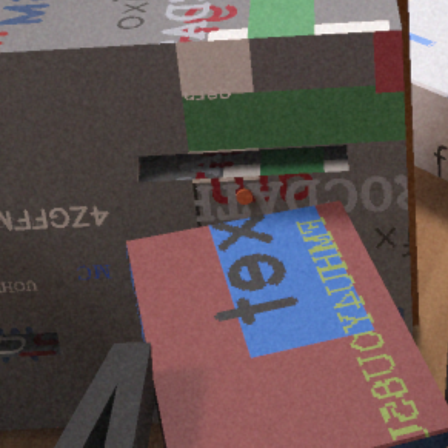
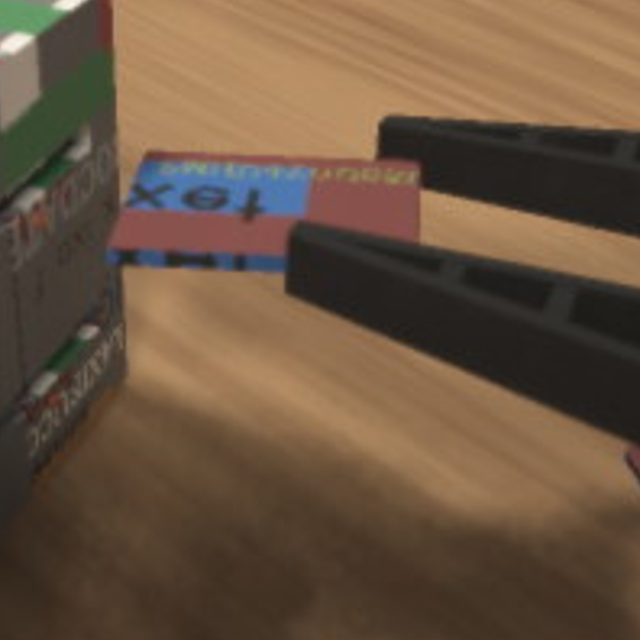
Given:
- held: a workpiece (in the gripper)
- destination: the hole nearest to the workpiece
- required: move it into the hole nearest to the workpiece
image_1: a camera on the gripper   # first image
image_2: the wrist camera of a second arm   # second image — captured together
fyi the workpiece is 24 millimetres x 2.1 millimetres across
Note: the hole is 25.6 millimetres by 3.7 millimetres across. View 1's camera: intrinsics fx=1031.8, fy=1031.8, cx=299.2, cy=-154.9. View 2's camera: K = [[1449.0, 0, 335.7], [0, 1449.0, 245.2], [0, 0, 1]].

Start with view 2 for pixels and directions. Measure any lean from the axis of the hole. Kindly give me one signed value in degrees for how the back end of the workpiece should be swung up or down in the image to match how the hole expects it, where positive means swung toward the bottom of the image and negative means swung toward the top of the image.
+10.3°

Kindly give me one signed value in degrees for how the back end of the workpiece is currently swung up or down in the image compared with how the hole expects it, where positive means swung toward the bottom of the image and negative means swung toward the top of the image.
-10.3°

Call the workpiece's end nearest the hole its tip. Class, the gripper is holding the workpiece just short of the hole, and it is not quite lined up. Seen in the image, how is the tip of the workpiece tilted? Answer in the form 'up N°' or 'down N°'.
down 10.3°

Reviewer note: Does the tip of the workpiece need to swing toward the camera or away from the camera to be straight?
The tip needs to swing 12.9° away from the camera.

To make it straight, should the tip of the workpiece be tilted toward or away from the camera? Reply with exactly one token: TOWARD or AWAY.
AWAY

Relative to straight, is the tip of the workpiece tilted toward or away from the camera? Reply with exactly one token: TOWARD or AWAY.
TOWARD
